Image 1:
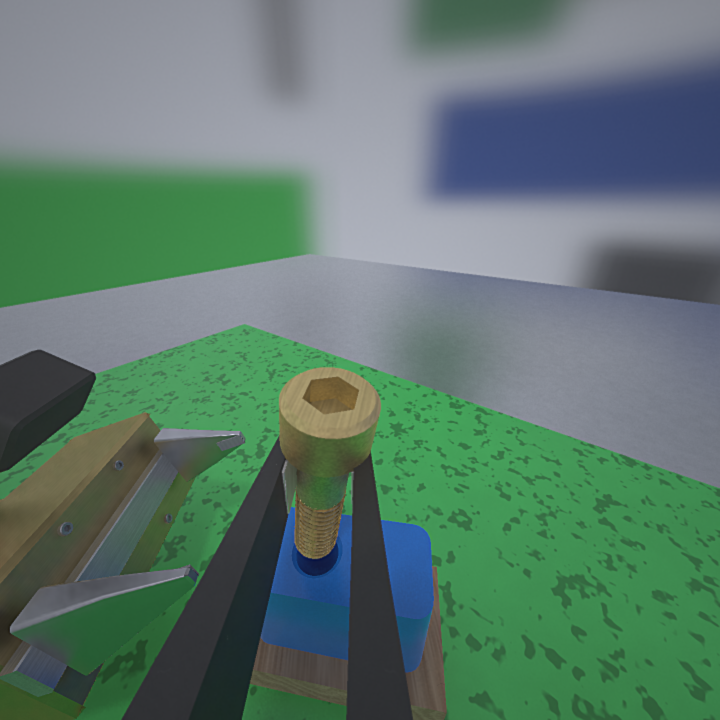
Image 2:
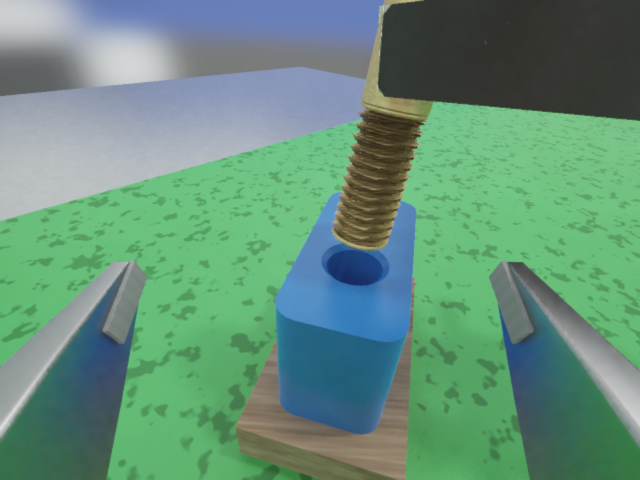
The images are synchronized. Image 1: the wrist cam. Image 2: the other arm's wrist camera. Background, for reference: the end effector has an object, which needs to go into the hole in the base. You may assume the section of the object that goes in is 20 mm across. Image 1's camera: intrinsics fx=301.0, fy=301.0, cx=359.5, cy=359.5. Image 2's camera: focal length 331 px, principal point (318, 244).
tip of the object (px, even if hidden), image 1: (315, 536)
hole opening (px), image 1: (317, 550)
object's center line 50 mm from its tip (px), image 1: (323, 472)
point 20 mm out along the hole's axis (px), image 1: (314, 524)
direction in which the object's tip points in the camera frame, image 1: [-0.14, 0.81, 0.56]
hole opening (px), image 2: (355, 262)
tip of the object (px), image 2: (358, 237)
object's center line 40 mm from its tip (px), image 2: (393, 114)
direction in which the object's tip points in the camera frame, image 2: [-0.18, 0.86, 0.47]
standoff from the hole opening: 10.9 mm
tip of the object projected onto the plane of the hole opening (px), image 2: (355, 262)
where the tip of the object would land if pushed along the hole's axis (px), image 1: (317, 550)
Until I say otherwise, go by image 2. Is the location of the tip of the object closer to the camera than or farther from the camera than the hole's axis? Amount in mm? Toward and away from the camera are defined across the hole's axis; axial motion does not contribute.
0.0 mm
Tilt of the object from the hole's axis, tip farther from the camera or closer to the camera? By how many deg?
closer, 8 degrees
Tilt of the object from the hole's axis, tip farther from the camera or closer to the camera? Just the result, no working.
closer
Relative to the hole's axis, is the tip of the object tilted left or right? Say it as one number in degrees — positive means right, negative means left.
-6
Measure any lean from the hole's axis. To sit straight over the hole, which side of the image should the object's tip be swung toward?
Right
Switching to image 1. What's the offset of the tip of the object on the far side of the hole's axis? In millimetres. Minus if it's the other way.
0.0
